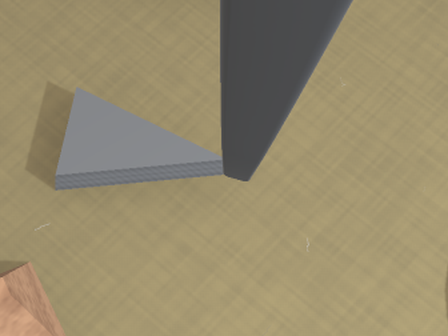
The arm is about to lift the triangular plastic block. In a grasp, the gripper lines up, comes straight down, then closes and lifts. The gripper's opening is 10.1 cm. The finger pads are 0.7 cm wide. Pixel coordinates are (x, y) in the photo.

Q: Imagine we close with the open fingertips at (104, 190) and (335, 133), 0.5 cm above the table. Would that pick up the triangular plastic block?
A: No.
